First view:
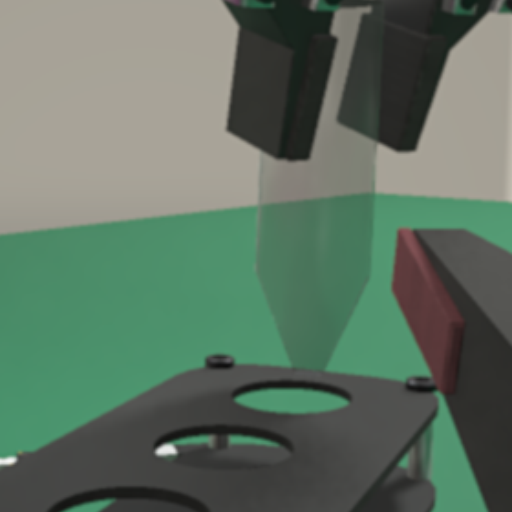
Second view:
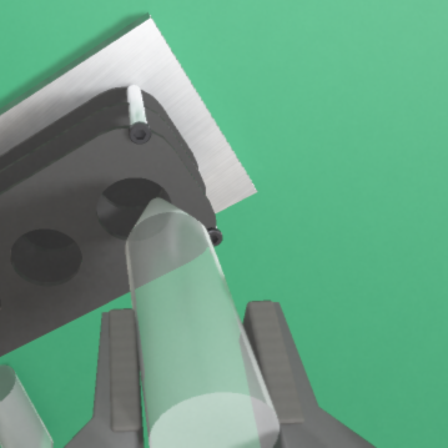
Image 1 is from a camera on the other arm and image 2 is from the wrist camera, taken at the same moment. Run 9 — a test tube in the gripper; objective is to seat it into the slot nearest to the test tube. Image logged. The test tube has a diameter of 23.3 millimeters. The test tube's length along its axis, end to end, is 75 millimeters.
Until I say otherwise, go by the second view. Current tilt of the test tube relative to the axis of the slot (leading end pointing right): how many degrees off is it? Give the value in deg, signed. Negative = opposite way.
-2
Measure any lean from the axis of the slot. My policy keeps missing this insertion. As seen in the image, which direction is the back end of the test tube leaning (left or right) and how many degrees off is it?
Right, 2 degrees
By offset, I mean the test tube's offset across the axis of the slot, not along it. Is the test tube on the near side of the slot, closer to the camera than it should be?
Yes
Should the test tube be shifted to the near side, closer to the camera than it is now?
No
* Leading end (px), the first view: (308,373)
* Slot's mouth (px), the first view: (291,395)
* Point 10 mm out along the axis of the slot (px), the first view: (291,346)
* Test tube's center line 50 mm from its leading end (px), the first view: (318,129)
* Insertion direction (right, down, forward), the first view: [0.01, 0.99, 0.15]
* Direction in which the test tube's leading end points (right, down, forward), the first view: [-0.02, 0.99, 0.12]
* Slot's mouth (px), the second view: (134,210)
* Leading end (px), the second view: (157,205)
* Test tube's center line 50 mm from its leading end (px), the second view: (187,329)
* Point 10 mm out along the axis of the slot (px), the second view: (136,228)
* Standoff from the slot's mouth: 2.8 mm
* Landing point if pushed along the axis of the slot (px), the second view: (156,200)
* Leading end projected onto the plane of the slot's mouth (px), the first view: (308,386)
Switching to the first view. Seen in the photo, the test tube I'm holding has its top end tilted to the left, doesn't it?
No
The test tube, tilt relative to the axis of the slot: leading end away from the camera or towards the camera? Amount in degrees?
Towards, 1 degree
